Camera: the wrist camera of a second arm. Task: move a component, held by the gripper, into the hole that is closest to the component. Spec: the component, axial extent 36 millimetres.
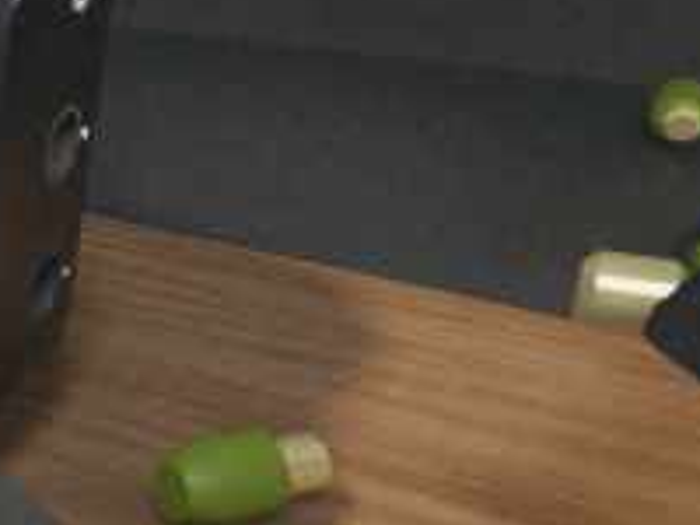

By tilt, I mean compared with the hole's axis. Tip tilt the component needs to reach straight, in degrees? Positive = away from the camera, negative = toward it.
+6°
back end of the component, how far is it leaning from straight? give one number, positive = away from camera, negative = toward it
+6°
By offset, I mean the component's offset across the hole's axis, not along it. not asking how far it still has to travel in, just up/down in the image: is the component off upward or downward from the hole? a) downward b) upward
a
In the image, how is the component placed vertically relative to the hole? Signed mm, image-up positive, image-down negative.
-2.4 mm
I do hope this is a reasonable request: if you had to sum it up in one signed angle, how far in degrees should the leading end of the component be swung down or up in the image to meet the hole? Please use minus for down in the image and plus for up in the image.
+6°
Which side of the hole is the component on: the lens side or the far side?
the far side
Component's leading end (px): x=578, y=287
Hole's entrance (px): x=62, y=146
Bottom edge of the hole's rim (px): x=53, y=180
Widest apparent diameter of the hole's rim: 71 px
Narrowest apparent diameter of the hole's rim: 25 px
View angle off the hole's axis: 70°
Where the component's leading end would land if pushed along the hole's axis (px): x=65, y=160
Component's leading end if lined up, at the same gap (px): x=581, y=272
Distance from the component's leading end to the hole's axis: 4.0 mm
